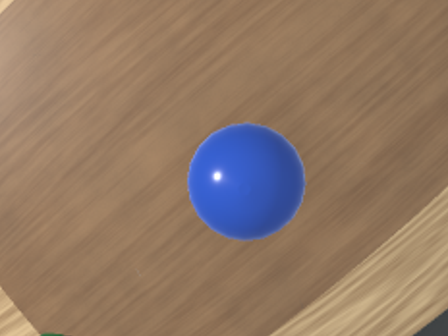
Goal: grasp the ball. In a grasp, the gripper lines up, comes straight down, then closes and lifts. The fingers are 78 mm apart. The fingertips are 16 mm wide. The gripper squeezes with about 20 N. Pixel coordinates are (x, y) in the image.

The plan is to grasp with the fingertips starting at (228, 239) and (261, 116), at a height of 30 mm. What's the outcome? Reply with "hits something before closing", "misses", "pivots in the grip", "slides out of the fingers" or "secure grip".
secure grip
